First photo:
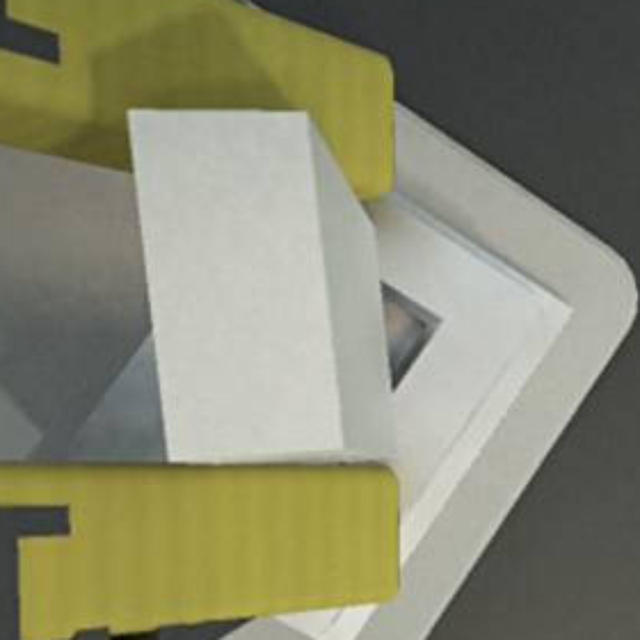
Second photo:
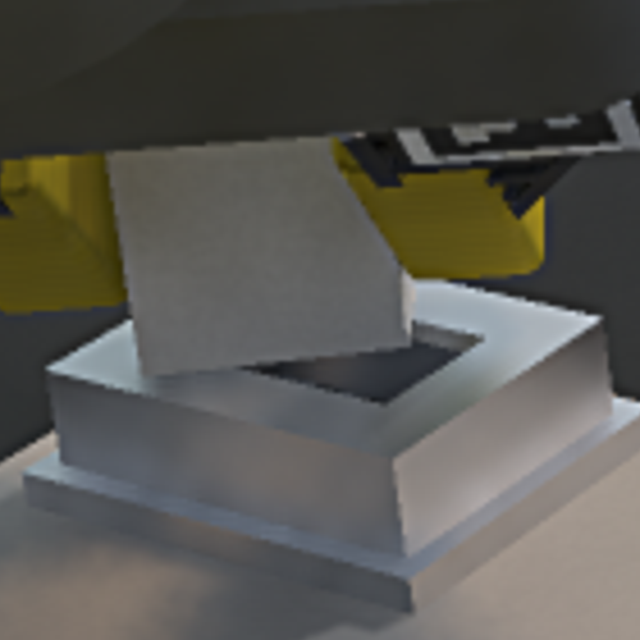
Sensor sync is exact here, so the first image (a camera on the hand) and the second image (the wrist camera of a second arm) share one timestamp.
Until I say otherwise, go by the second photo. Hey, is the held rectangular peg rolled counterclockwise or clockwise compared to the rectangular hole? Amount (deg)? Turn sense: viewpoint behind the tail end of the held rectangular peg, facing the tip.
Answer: counterclockwise, 38°

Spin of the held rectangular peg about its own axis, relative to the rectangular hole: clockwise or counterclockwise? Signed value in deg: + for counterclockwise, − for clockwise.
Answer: 38

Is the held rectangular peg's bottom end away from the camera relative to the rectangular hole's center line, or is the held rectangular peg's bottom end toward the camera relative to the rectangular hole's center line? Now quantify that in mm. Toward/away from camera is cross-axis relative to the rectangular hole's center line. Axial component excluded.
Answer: away, 2 mm

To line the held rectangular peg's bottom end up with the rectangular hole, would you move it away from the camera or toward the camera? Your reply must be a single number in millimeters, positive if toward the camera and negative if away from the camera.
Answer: 2

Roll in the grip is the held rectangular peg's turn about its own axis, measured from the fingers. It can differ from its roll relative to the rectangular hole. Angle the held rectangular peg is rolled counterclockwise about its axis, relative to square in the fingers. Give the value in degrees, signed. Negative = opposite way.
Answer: 5
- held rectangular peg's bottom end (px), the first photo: [328, 346]
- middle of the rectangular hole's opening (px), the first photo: [307, 388]
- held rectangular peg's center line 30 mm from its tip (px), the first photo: [242, 286]
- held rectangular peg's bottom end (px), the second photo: [280, 335]
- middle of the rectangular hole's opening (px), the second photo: [325, 343]
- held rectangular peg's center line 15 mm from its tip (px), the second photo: [253, 148]
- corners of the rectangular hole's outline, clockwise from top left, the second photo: [183, 346], [269, 294], [468, 341], [384, 396]
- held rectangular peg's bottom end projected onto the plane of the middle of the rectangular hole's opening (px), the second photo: [281, 337]
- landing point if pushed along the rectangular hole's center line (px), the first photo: [328, 346]

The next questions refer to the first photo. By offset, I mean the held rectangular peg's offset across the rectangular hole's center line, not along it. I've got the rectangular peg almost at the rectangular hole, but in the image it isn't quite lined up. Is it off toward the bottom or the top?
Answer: top

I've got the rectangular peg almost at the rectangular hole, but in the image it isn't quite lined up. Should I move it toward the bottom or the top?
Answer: bottom
